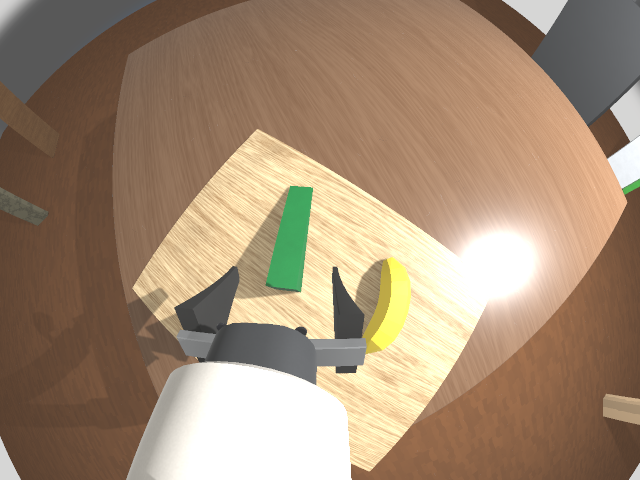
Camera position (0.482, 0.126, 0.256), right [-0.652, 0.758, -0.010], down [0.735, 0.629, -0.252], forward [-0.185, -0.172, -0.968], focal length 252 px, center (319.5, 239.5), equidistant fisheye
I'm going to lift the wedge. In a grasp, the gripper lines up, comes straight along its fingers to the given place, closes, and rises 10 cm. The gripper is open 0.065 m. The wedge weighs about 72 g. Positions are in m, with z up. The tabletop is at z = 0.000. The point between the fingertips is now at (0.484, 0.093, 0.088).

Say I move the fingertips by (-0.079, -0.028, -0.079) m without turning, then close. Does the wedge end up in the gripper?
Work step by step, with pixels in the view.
Open fingertips: (295, 208) and (356, 208)
Their height above the table: 0.009 m
Way in: a finger hits the wedge at (290, 222).
Answer: No.

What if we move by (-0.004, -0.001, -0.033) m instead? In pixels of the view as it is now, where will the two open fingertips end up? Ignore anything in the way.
(253, 273) and (332, 273)

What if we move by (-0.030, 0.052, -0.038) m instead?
(323, 293) and (400, 290)

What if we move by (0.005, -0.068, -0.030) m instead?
(196, 230) and (264, 229)

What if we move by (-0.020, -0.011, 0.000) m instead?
(246, 241) and (338, 241)

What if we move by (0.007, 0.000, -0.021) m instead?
(241, 283) and (325, 284)

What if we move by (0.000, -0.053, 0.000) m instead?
(194, 226) and (275, 224)

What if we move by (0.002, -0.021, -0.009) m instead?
(222, 258) and (308, 258)

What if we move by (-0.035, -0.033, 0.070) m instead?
(202, 159) and (332, 151)
